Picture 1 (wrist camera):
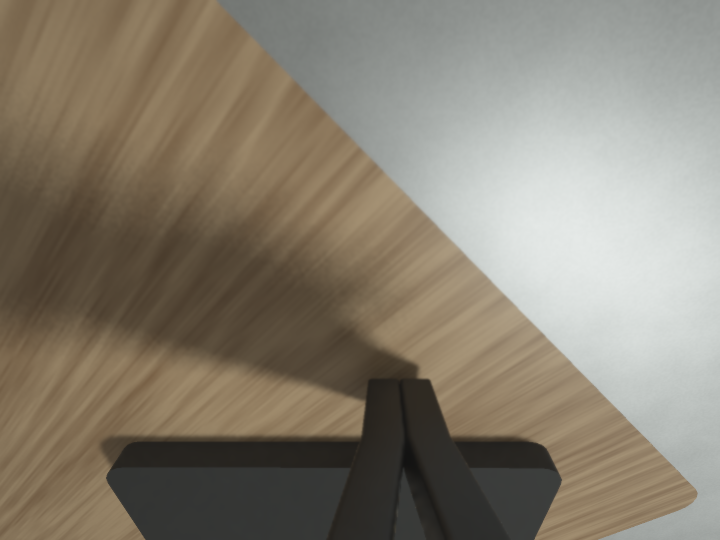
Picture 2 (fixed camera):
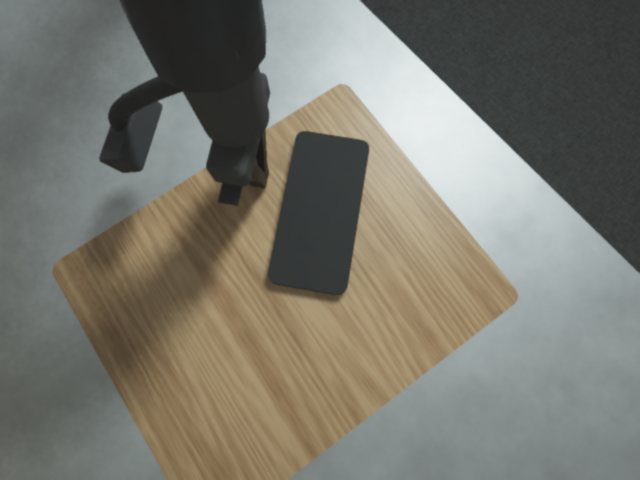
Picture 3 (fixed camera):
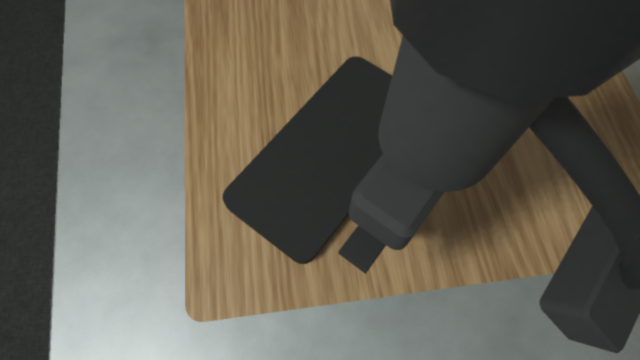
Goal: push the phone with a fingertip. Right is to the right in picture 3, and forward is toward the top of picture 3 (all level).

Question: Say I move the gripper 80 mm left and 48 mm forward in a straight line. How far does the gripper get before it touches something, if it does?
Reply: About 21 mm
